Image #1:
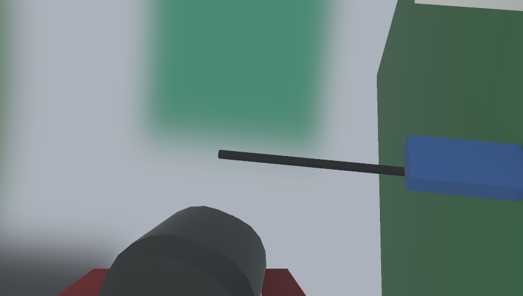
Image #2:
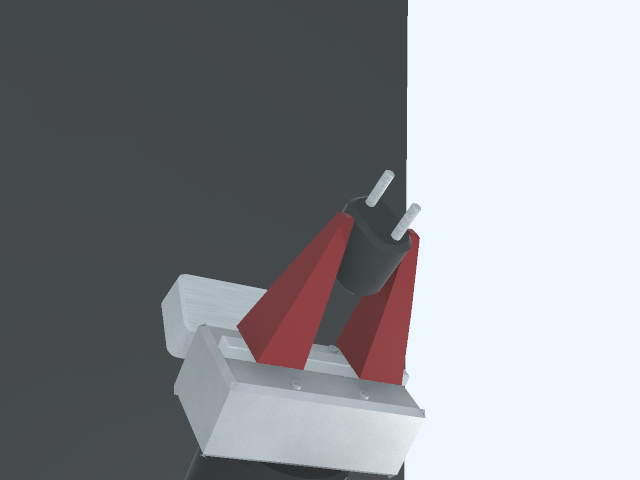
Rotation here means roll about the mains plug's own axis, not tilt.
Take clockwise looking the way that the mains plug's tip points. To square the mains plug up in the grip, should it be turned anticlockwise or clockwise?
Anticlockwise
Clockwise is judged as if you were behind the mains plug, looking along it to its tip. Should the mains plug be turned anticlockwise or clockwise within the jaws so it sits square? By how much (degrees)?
23° anticlockwise
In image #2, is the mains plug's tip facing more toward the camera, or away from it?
Toward
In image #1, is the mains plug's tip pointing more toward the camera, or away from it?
Away
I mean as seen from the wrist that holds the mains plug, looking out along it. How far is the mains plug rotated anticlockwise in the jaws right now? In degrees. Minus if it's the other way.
-23
